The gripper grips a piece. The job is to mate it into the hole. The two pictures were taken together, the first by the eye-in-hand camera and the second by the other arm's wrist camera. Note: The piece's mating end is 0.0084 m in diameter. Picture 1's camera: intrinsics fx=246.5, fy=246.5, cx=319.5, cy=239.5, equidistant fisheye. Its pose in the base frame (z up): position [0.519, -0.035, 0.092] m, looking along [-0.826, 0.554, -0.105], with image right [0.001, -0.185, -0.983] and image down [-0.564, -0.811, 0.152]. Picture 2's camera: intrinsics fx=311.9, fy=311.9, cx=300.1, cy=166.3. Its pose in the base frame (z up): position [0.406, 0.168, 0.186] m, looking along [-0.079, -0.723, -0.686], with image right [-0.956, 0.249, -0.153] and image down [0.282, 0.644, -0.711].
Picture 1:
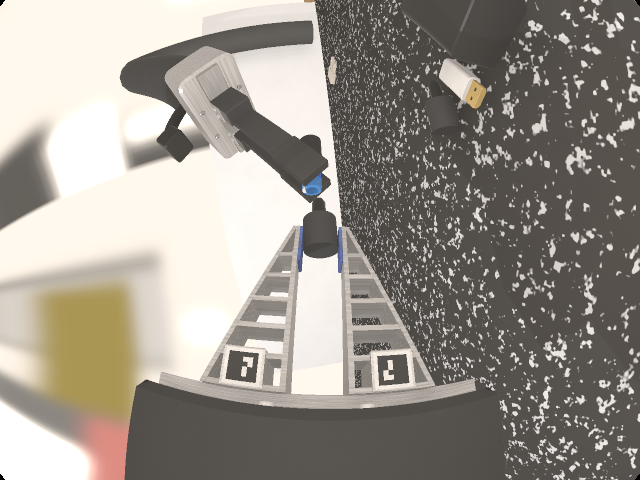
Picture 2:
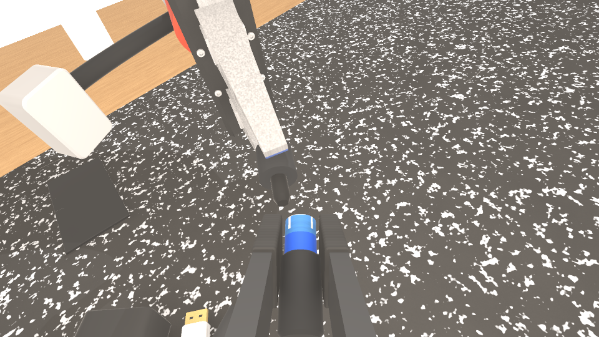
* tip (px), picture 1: [318, 200]
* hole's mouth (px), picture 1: [312, 190]
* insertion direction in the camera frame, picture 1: [-0.05, -0.95, 0.32]
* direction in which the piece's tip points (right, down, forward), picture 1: [-0.05, -0.87, 0.49]
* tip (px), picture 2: [282, 203]
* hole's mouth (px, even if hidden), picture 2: [300, 221]
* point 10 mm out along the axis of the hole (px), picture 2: [300, 201]
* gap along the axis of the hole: 12 mm
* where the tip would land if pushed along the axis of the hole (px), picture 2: [282, 226]
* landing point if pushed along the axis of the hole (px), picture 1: [317, 183]

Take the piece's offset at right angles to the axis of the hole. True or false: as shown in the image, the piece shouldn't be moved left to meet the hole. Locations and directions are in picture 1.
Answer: False

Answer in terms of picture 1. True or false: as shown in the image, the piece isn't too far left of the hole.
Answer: True

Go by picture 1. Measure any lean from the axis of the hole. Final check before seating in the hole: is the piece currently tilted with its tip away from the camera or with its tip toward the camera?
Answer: It is tilted with its tip 11° away from the camera.

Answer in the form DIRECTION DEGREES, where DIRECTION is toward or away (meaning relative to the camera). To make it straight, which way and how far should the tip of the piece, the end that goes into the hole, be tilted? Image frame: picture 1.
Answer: toward 11

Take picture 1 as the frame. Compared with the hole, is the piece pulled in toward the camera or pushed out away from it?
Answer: Pulled in

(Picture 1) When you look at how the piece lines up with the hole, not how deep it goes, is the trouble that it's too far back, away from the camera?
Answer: No
